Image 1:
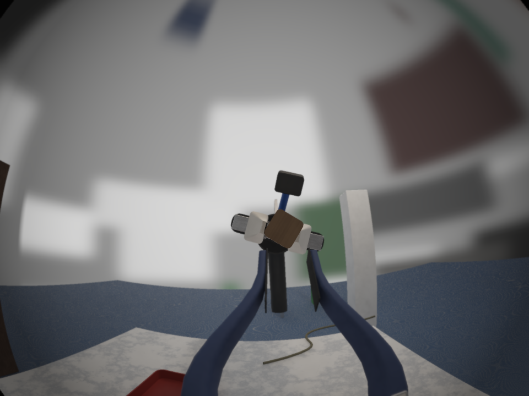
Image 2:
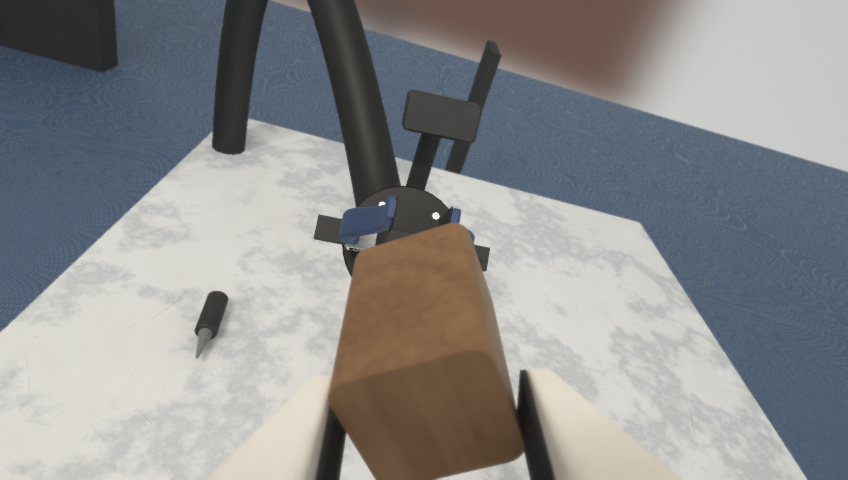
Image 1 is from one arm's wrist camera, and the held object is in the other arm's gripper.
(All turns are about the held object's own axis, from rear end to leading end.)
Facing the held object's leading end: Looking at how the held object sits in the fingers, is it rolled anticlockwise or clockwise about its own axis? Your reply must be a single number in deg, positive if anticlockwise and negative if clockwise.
-16.9
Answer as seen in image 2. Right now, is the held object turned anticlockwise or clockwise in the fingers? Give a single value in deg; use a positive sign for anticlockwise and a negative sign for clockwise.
16.9
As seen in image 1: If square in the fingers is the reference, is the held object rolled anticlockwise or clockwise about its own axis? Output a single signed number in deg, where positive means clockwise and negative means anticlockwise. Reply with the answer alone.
16.9
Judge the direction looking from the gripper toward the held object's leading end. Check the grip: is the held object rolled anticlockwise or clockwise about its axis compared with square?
anticlockwise
